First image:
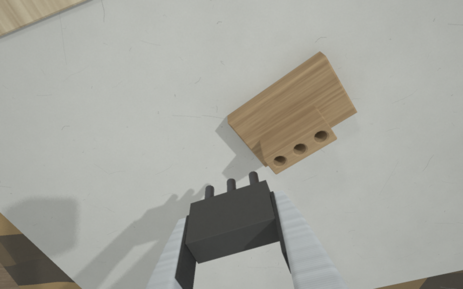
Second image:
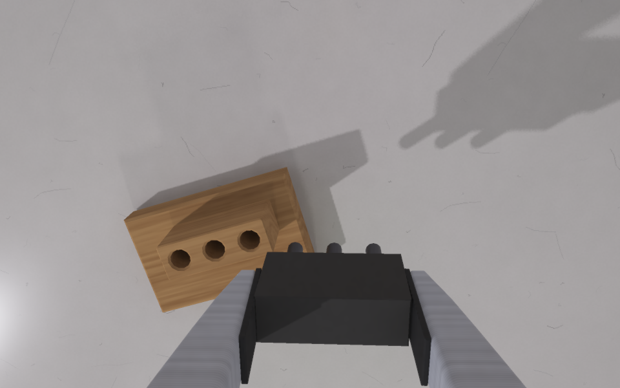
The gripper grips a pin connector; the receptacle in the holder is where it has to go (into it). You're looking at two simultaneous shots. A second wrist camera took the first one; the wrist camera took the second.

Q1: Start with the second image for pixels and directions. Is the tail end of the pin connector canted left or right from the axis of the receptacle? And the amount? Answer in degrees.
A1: 0 deg
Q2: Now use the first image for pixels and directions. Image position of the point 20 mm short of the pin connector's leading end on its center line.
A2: (232, 207)
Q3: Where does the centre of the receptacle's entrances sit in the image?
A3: (300, 149)
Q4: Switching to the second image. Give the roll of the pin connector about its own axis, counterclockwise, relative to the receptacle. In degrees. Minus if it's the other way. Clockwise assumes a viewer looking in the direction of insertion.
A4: -17
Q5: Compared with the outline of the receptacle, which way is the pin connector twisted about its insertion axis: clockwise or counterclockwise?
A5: It's twisted clockwise.
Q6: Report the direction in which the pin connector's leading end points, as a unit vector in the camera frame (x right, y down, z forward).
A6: [0.06, -0.33, 0.94]
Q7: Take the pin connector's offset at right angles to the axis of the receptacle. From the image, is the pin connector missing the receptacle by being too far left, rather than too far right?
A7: No
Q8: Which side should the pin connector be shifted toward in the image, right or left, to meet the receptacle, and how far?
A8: Left, 36.3 mm
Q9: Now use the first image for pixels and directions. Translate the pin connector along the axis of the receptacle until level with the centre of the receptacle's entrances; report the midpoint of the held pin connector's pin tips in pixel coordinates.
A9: (230, 176)
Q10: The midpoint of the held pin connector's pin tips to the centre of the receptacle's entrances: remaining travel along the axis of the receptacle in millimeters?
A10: 5.1 mm
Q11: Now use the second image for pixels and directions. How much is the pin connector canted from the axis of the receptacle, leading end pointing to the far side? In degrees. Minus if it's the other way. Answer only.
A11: -3
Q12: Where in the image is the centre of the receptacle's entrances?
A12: (214, 250)
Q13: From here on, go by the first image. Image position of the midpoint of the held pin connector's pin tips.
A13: (231, 182)
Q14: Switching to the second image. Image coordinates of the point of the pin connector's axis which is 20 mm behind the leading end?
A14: (333, 281)
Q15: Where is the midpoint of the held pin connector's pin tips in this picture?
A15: (334, 249)
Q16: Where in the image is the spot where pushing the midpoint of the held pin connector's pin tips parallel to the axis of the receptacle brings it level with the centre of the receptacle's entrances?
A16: (334, 243)
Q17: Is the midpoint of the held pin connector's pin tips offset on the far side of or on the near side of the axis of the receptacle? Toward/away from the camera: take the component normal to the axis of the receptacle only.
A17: near side
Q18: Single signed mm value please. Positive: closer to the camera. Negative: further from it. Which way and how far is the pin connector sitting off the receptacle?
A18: 13.0
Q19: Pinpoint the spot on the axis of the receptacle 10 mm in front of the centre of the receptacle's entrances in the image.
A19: (207, 263)
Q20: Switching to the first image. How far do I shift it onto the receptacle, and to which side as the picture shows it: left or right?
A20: 37.9 mm to the right
